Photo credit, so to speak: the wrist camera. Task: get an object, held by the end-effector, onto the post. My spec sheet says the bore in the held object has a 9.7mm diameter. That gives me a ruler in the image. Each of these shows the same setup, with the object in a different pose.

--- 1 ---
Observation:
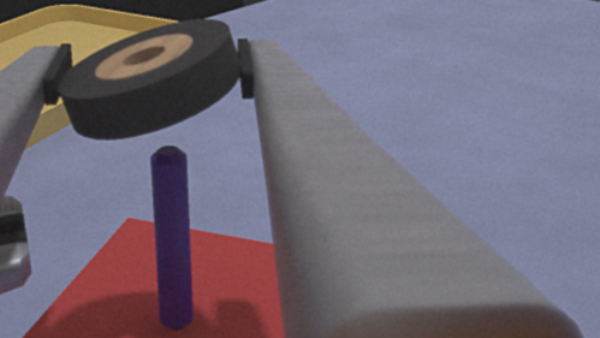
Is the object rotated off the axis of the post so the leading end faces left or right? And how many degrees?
right, 16°

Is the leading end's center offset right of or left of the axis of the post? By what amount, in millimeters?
left, 1 mm

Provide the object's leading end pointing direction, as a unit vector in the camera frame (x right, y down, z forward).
[0.29, 0.91, 0.28]

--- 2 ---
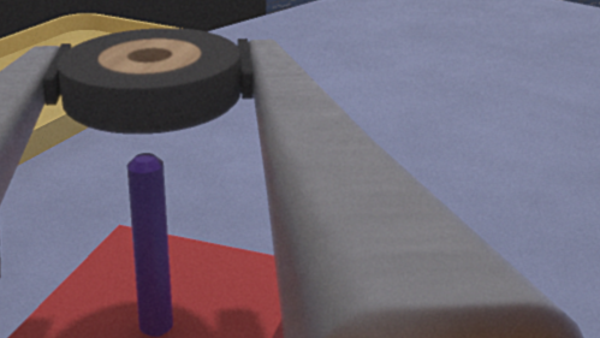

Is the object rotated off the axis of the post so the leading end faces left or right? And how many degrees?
0°

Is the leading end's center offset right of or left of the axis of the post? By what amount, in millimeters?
right, 3 mm

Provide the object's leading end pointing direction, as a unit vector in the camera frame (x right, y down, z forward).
[0.03, 0.96, 0.29]

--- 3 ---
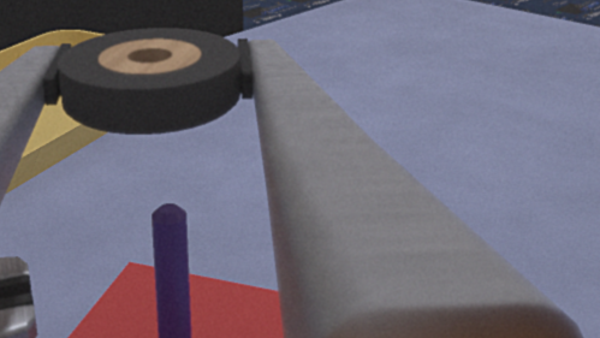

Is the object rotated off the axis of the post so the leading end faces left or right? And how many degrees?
0°

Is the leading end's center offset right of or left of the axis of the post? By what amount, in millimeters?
left, 2 mm

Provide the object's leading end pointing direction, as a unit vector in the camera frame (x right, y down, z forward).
[0.02, 0.96, 0.29]

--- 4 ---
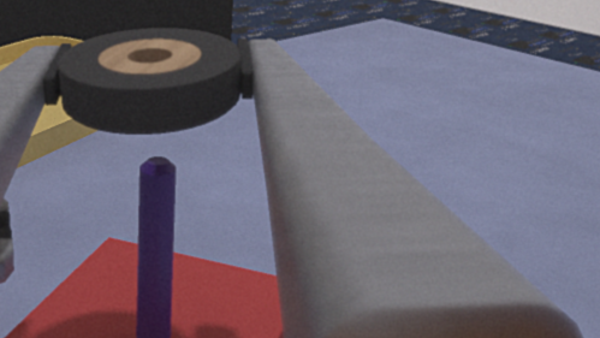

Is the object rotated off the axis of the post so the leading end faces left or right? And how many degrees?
right, 4°

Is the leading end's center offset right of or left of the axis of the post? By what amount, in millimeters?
left, 2 mm

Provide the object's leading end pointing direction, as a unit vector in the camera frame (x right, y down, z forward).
[0.02, 0.96, 0.29]

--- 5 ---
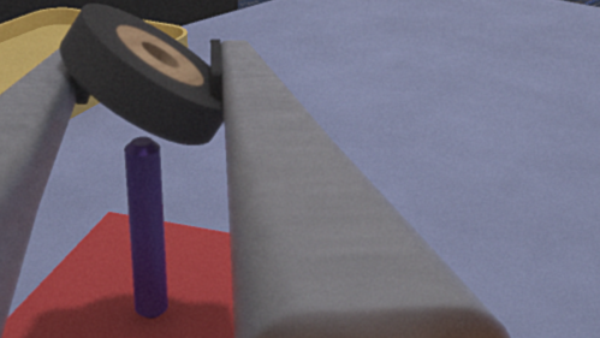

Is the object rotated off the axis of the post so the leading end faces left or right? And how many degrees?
left, 35°

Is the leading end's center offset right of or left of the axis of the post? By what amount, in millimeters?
left, 1 mm

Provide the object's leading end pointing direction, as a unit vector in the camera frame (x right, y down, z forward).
[-0.55, 0.82, 0.17]

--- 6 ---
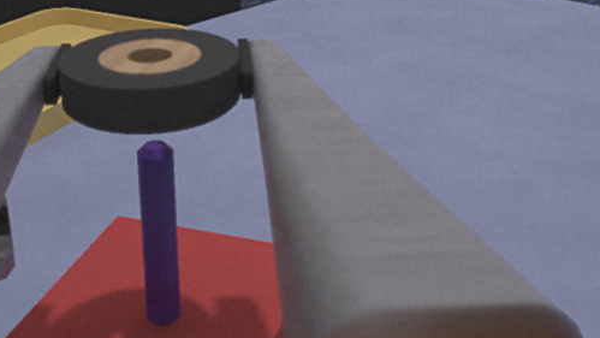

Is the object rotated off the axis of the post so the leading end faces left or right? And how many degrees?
0°

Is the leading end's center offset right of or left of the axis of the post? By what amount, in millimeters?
0 mm

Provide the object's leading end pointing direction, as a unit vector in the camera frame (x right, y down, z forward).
[0.02, 0.96, 0.29]
